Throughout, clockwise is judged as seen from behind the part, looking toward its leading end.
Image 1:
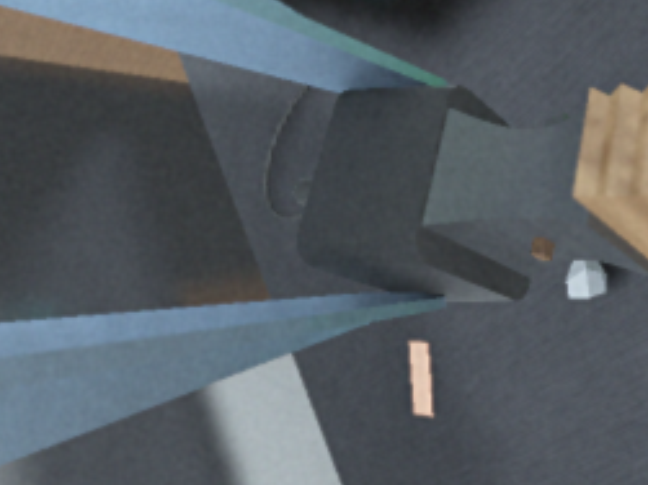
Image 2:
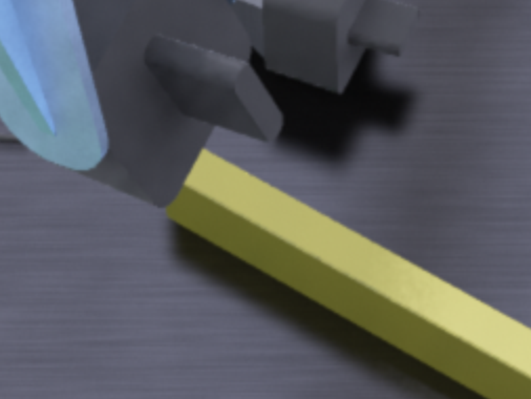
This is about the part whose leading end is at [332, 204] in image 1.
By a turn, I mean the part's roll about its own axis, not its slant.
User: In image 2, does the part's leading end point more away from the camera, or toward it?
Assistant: Toward
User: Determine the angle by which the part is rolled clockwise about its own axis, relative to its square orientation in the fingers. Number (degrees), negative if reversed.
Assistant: 17
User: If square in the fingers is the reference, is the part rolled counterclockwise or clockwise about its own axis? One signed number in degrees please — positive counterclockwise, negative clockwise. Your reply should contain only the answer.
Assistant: -17
